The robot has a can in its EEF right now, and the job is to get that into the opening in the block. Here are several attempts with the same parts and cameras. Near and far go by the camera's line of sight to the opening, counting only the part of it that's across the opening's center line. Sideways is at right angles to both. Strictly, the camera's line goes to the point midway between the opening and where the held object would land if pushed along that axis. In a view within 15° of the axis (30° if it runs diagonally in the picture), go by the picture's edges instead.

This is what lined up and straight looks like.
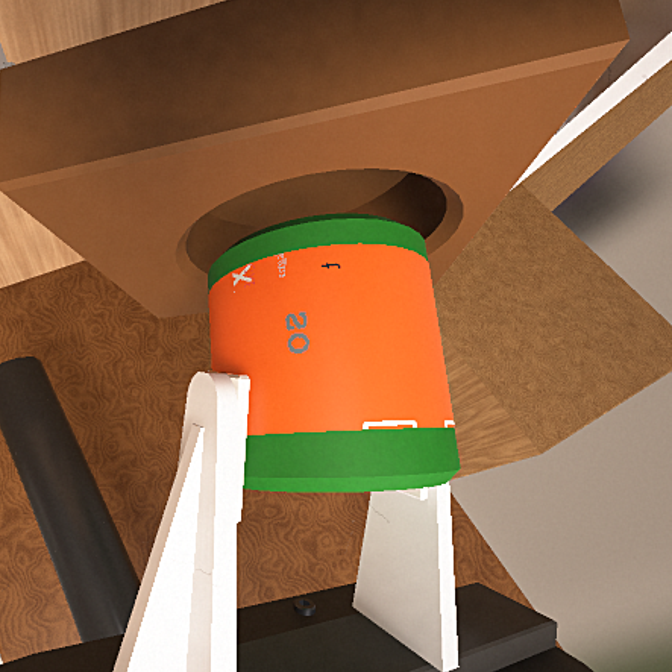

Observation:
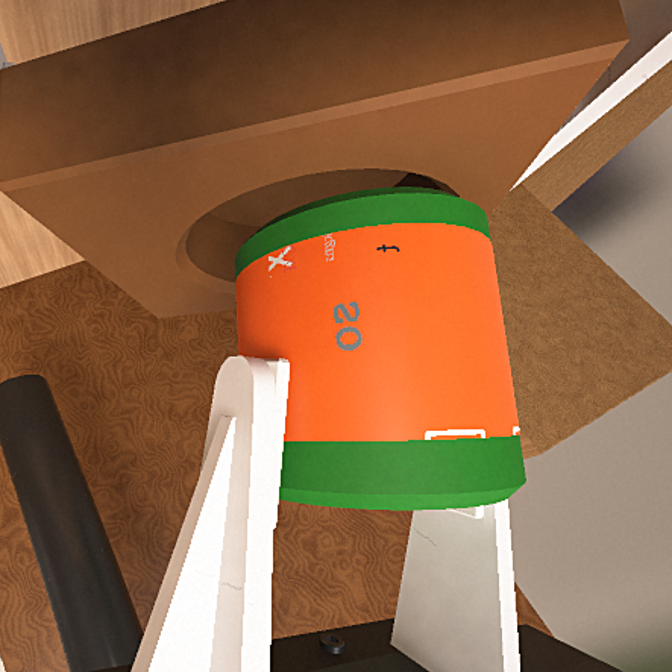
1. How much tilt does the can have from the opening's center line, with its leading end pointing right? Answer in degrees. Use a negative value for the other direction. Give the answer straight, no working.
1.2

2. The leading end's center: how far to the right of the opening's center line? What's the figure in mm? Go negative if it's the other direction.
6.8

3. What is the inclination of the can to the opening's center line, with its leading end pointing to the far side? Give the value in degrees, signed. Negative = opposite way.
-2.3

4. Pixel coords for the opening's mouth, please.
(308, 251)

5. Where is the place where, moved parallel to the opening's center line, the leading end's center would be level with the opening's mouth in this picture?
(346, 227)

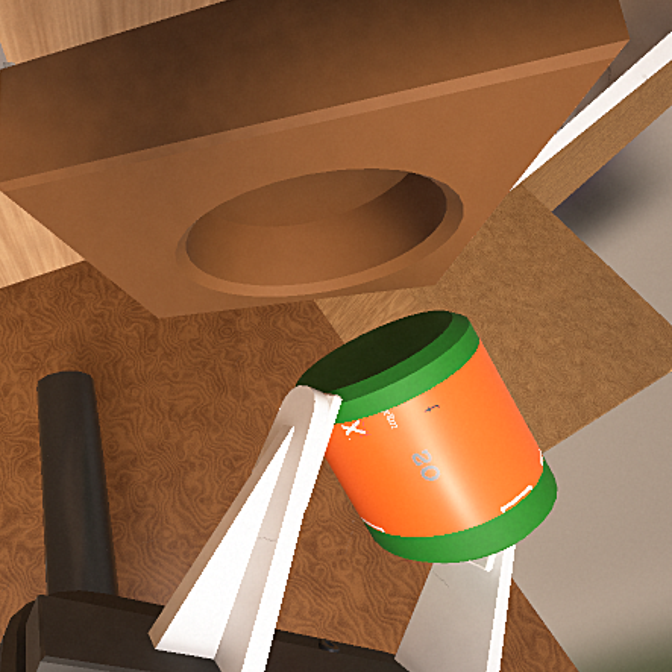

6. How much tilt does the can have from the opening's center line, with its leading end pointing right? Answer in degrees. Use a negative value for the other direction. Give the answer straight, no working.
-21.6

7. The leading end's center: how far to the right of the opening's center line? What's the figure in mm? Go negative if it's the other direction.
8.9

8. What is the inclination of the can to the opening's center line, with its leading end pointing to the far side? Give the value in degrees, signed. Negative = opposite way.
-25.5

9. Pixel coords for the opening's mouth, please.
(308, 251)

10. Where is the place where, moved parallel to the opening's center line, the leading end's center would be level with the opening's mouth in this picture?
(358, 278)

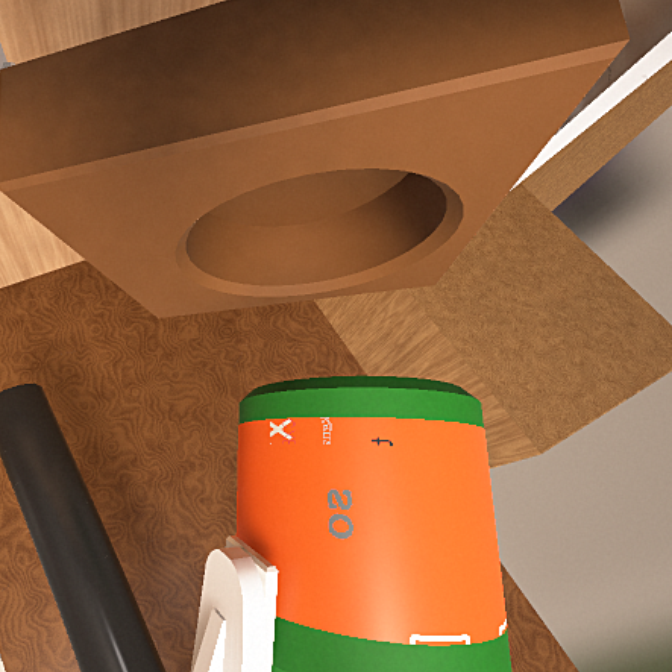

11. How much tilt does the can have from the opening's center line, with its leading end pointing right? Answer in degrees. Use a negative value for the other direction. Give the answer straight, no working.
3.8

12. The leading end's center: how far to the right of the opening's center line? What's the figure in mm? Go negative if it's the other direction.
4.3

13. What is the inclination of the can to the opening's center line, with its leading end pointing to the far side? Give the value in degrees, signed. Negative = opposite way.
3.7

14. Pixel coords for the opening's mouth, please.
(308, 251)

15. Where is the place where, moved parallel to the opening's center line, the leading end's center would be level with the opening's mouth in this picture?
(332, 250)

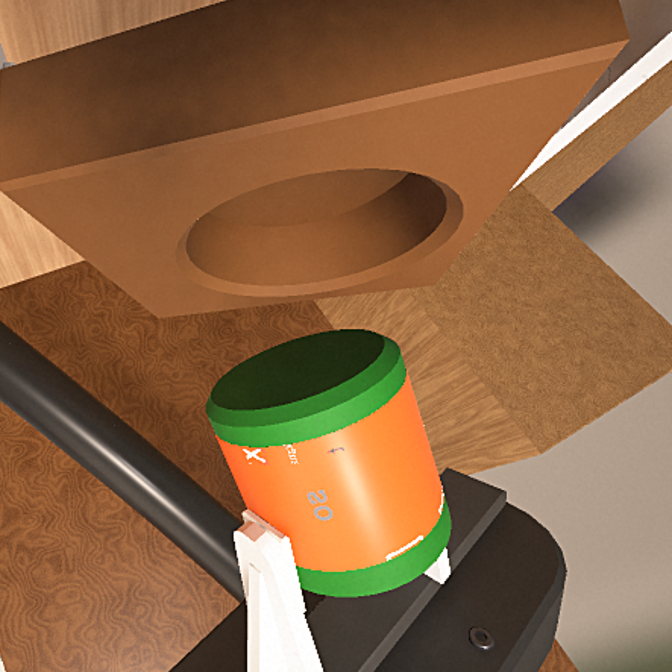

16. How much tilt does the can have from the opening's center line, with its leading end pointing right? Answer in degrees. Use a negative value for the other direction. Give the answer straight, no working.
-13.3

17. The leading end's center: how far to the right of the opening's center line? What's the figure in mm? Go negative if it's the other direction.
-4.9

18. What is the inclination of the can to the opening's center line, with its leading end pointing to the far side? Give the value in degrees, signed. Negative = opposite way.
-29.9

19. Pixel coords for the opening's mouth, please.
(308, 251)

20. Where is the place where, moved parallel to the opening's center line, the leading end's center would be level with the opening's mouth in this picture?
(283, 267)

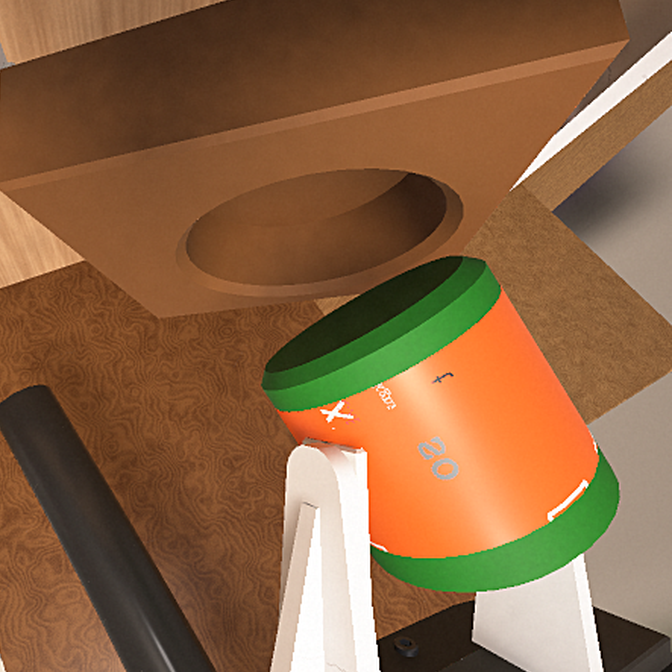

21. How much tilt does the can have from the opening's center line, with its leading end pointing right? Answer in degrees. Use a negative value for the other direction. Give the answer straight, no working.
-24.6

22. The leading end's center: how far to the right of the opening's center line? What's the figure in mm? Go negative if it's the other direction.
6.2

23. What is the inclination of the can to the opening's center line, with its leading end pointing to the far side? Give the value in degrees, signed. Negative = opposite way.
-24.8

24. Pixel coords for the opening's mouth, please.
(308, 251)

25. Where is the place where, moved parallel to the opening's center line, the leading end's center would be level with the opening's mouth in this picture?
(343, 232)
